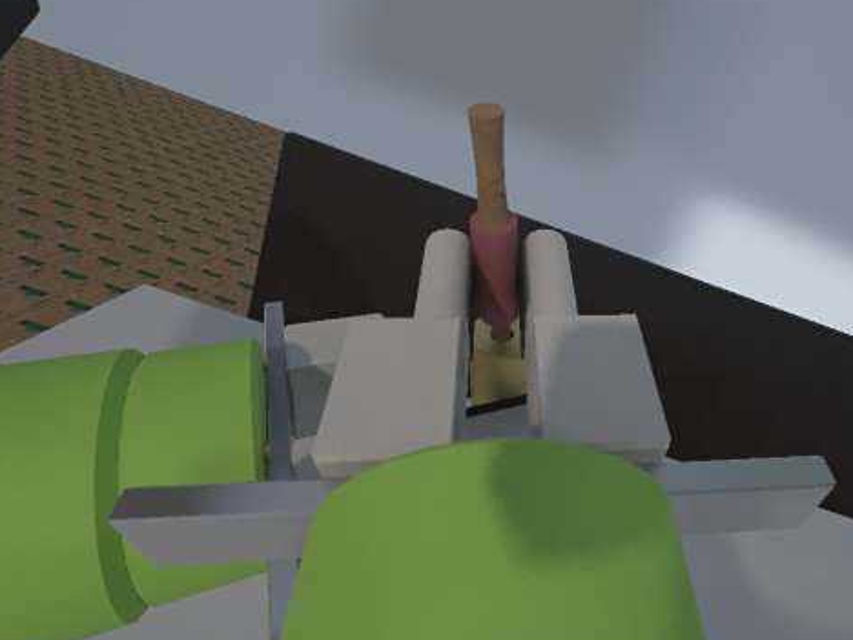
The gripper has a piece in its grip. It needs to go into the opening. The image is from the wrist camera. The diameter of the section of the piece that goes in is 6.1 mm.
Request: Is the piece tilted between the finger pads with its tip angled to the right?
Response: yes

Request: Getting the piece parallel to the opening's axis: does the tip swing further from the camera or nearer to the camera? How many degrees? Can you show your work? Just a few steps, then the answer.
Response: If it were straight, the piece would be seen about 51° from end-on
It's seen about 40° from end-on
Its tail end leans 51 - 40 = 11° nearer to the camera, so its tip points further from the camera
=> 11° nearer

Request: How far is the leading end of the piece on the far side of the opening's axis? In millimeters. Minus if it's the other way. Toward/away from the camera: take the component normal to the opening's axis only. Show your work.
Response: Tip at (501, 337), opening at (502, 334)
Gap along the axis ≈ 0.5 mm
Pushed straight in, it lands at (501, 338)
Its miss has a component of 4.5 px nearer to the camera
Scale that way ≈ 2.02 px/mm
Offset = 4.5 / 2.02 = 2.2 mm
=> -2.2

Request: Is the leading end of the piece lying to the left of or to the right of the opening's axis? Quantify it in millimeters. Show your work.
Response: Tip at (501, 337), opening at (502, 334)
Gap along the axis ≈ 0.5 mm
Pushed straight in, it lands at (501, 338)
Its miss has a component of 0.5 px to the left
Scale that way ≈ 3.16 px/mm
Offset = 0.5 / 3.16 = 0.2 mm
=> 0.2 mm left

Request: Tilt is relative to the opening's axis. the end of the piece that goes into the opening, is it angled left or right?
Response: right

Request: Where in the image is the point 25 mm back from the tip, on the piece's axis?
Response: (497, 280)

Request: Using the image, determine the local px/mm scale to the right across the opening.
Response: 3.1

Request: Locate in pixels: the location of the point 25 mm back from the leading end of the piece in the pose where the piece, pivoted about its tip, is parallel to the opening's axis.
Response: (501, 270)
